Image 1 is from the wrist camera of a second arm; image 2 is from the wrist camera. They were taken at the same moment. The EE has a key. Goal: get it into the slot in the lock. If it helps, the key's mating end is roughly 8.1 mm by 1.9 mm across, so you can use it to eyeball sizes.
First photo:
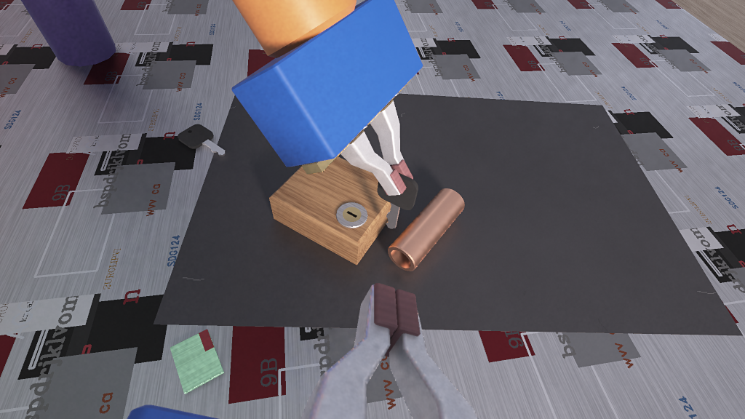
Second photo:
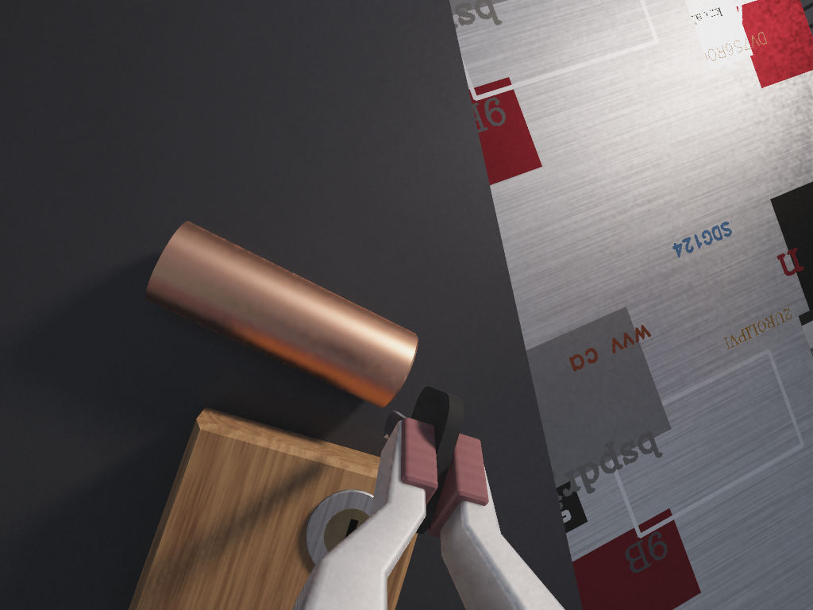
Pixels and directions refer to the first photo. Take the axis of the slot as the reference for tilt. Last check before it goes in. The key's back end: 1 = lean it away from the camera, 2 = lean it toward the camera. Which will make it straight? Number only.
2
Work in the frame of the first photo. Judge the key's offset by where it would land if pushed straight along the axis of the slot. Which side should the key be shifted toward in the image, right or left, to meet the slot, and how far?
Left, 29 mm
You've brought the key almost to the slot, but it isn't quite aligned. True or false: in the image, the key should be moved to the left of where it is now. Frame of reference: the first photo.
True
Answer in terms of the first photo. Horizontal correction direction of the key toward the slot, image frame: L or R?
L
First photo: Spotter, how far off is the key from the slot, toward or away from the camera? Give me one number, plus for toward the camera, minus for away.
+13 mm
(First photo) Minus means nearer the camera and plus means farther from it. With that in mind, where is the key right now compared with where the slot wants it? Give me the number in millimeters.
-13 mm
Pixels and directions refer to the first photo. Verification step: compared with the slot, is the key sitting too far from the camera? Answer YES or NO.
NO
